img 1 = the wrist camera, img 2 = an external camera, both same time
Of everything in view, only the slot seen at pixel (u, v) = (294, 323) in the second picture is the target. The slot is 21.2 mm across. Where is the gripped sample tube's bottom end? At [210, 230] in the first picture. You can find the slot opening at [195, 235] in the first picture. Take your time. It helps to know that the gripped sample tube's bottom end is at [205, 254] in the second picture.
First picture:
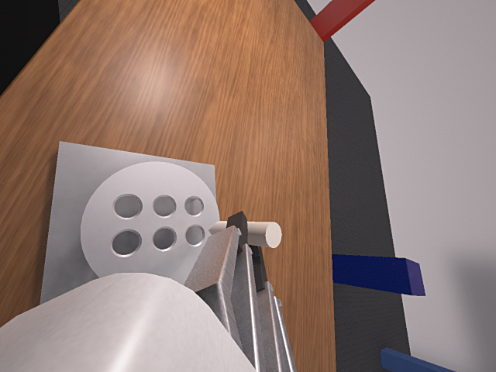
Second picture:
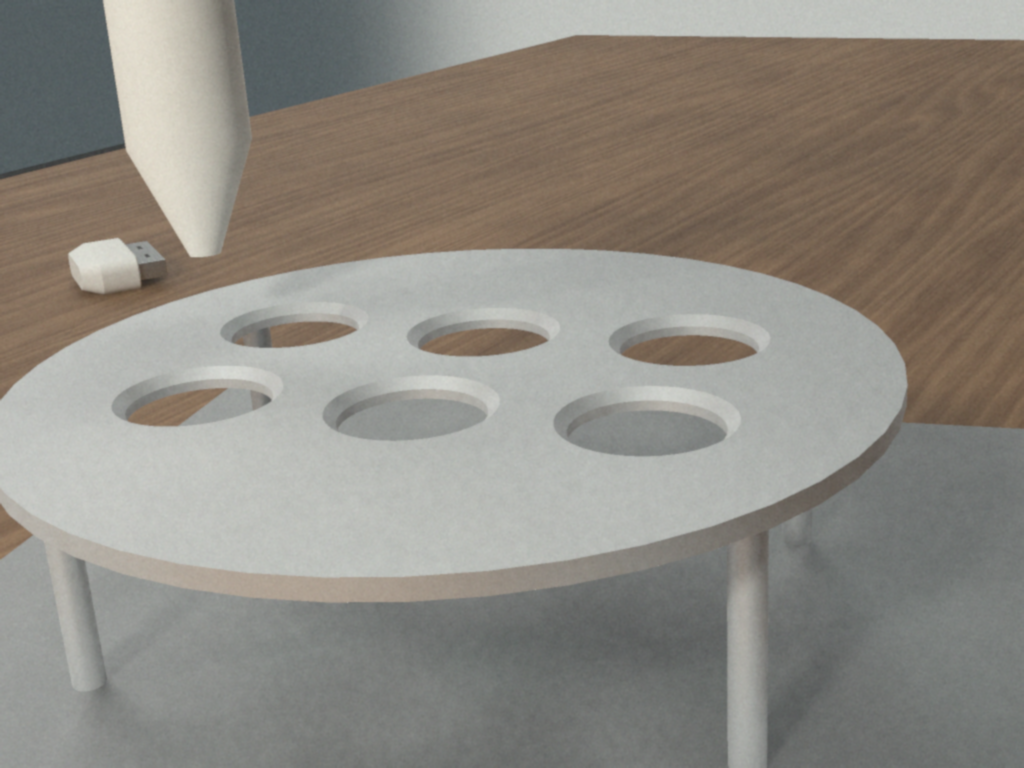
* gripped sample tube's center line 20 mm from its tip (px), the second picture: [187, 130]
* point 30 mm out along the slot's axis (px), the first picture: [208, 234]
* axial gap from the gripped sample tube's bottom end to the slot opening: 13 mm
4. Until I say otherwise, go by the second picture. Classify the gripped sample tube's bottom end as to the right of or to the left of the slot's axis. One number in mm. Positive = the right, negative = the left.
-13
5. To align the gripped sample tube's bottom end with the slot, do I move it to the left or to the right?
right
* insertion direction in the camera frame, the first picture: [-0.64, 0.21, 0.74]
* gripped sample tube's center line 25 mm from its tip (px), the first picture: [223, 231]
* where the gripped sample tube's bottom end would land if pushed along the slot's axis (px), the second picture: [215, 329]
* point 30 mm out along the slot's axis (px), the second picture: [273, 144]
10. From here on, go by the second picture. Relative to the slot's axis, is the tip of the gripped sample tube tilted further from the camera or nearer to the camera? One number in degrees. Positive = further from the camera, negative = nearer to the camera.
-6
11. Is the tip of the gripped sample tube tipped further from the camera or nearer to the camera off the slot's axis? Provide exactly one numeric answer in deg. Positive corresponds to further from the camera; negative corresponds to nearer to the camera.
-6
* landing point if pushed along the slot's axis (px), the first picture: [205, 230]
